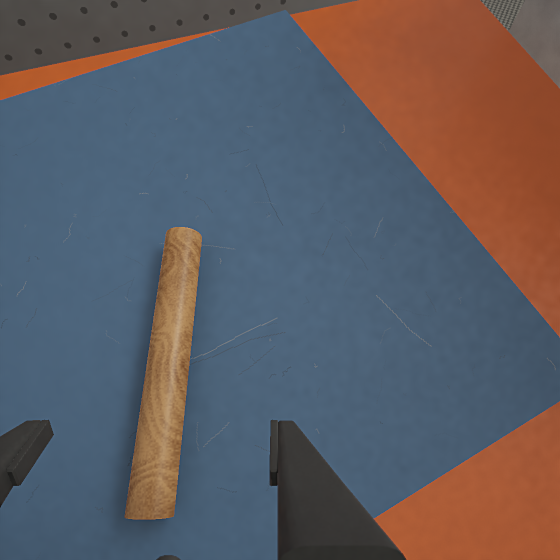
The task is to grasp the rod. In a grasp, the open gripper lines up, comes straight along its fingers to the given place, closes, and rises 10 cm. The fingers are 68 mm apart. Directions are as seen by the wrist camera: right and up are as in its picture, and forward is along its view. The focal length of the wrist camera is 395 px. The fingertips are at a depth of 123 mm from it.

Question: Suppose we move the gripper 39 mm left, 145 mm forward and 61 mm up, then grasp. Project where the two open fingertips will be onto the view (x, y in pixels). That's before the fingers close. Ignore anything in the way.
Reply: (118, 257) and (218, 257)

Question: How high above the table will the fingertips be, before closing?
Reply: 14 mm

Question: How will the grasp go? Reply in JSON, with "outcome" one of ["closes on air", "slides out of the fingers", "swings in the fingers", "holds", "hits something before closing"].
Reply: {"outcome": "holds"}

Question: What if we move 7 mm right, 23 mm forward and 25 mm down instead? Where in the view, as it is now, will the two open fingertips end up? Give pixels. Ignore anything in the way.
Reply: (108, 472) and (291, 472)

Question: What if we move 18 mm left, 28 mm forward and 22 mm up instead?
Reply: (47, 341) and (225, 342)

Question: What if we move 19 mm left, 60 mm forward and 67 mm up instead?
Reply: (86, 234) and (232, 235)

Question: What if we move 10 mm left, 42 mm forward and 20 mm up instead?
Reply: (86, 340) and (249, 341)
